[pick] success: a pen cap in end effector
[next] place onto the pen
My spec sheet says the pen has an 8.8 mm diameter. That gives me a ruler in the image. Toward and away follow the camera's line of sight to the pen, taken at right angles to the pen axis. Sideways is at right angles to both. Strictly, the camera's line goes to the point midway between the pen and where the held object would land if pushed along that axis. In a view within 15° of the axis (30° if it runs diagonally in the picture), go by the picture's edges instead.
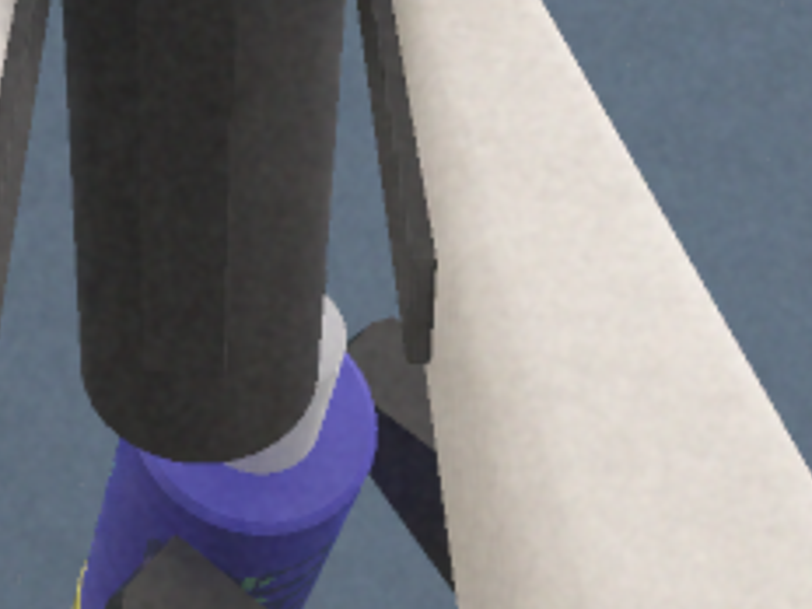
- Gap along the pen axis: 0.1 cm
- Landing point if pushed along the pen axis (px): [195, 375]
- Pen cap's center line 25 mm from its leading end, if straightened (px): [270, 131]
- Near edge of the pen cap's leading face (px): [162, 461]
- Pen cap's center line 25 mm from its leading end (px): [202, 69]
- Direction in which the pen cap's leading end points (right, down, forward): [0.05, 0.73, 0.68]
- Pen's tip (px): [305, 272]
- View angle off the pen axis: 31.0 degrees

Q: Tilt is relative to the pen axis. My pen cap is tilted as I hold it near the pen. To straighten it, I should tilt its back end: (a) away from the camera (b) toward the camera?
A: b
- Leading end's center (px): [199, 364]

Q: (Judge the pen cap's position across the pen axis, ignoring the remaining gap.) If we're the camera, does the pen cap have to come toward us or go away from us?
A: away from us
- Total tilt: 11.3 degrees
